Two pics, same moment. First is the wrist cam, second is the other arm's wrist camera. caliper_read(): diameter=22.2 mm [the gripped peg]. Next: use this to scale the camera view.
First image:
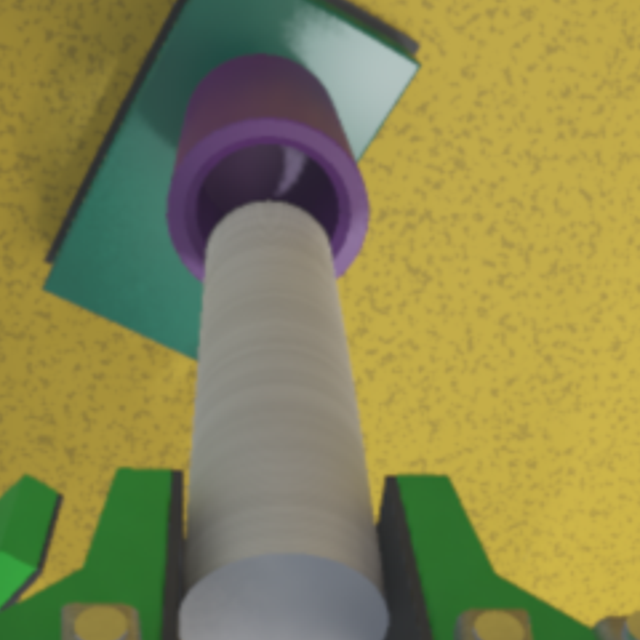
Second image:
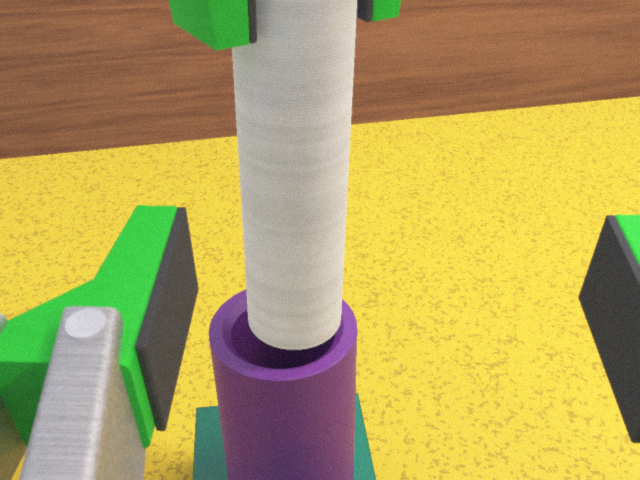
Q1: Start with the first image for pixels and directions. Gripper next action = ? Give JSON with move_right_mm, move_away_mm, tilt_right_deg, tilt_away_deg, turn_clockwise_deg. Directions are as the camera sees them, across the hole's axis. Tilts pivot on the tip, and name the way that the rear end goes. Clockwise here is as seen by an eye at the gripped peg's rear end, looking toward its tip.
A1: {"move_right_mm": 0.4, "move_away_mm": -5.6, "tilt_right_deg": 0, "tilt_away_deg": -3, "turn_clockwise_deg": 0}
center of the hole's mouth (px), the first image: x=267, y=215
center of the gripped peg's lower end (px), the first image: x=268, y=258
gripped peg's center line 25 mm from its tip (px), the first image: x=272, y=330
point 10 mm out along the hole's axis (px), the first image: x=269, y=236
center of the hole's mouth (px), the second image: x=283, y=325
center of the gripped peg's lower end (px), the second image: x=294, y=316
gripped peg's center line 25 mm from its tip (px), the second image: x=294, y=231
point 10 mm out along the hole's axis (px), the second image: x=281, y=294
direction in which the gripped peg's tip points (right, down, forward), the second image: [-0.02, 0.80, 0.60]
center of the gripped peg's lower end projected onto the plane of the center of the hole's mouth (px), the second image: x=295, y=337
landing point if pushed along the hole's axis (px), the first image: x=267, y=243

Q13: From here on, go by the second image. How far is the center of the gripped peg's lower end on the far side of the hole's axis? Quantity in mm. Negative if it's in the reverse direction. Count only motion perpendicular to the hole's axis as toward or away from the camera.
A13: -4.8

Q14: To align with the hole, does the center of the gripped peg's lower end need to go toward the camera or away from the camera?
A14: away
